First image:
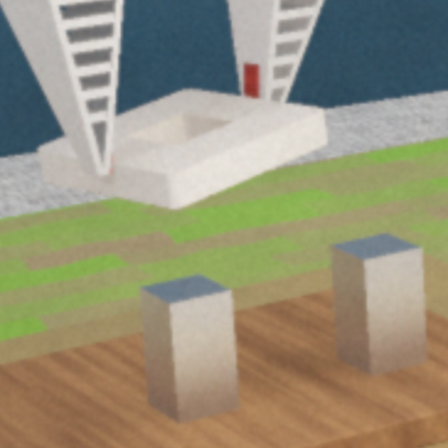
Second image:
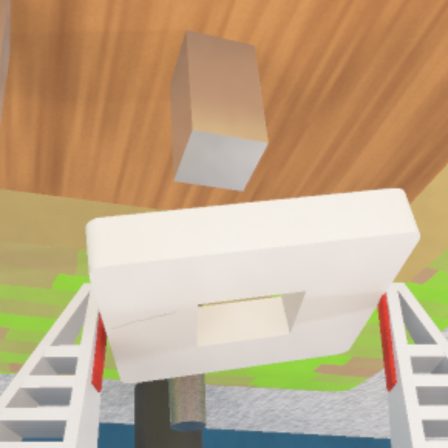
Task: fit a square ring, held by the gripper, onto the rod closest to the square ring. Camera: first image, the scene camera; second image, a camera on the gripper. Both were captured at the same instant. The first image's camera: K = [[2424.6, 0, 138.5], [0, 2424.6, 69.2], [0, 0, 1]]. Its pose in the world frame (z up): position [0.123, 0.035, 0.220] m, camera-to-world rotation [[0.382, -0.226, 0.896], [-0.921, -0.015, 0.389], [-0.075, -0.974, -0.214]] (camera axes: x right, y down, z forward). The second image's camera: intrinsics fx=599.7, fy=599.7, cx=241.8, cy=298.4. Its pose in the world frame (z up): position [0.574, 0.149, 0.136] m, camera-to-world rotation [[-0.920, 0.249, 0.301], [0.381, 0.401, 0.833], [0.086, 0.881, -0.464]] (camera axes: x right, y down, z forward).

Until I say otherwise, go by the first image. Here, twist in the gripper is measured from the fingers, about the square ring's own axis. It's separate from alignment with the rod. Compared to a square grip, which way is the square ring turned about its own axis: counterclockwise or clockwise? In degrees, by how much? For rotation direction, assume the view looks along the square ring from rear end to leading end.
5 degrees clockwise

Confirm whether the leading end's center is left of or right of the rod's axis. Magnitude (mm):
2 mm right

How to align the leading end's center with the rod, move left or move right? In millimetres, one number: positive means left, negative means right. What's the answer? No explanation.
2

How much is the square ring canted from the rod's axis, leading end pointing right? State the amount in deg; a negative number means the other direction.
5

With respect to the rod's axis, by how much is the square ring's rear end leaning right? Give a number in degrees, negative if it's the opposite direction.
-5

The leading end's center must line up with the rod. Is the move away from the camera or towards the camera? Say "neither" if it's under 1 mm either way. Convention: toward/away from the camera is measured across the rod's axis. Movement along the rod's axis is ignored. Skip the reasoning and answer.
away

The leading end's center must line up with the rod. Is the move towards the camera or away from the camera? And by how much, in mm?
4 mm away

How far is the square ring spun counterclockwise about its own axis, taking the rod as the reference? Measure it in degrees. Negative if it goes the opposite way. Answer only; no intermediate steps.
15

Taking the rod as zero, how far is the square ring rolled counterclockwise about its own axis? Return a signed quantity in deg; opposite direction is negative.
15

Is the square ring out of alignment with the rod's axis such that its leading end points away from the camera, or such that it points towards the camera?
away

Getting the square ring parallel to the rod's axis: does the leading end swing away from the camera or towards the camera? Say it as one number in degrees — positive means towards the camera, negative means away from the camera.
2

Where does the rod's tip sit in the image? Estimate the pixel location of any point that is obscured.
[184, 288]

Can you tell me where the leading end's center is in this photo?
[185, 162]

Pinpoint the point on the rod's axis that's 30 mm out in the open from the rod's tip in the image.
[175, 160]

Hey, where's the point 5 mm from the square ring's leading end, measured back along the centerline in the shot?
[181, 141]

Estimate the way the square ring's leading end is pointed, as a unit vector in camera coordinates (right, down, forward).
[0.16, 0.95, 0.25]

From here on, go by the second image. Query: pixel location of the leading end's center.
[239, 280]

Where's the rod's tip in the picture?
[219, 162]

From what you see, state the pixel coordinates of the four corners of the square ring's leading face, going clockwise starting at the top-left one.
[82, 217], [408, 185], [337, 319], [118, 348]

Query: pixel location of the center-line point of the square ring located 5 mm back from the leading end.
[244, 305]

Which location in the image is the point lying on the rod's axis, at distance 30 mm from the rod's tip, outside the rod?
[230, 290]

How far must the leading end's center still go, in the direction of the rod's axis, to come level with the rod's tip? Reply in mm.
31 mm

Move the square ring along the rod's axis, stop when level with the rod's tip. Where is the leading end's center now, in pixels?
[226, 146]

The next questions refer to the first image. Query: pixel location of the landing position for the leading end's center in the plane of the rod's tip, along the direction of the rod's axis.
[194, 294]
